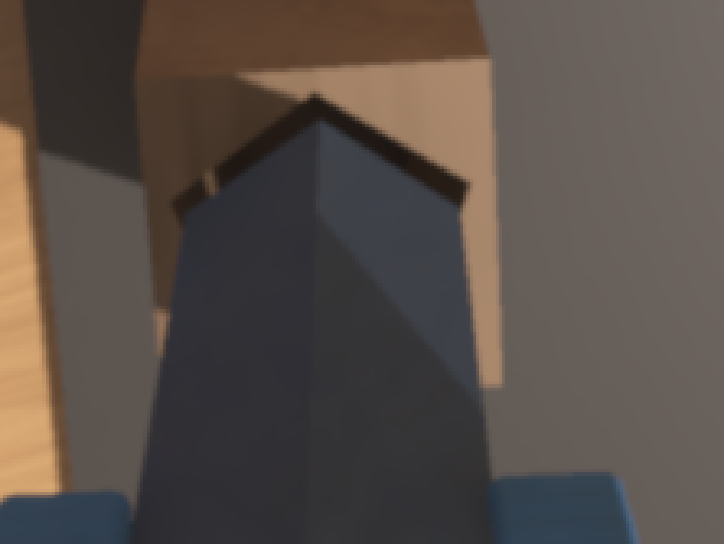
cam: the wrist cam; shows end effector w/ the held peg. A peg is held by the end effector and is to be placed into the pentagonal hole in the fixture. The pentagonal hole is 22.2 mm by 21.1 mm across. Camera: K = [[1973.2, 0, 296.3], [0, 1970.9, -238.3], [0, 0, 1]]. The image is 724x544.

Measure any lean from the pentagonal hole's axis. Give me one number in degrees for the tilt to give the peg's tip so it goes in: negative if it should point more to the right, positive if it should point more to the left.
+2°
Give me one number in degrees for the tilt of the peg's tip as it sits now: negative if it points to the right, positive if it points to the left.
-2°
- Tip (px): (323, 252)
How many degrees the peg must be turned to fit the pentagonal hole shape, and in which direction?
2° counterclockwise
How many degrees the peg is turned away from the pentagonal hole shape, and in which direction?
2° clockwise
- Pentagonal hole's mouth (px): (323, 236)
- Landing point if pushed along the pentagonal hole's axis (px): (322, 235)
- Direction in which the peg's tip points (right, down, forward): [0.03, -0.25, 0.97]
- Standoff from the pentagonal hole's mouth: 2.6 mm
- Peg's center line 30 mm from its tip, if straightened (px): (339, 512)
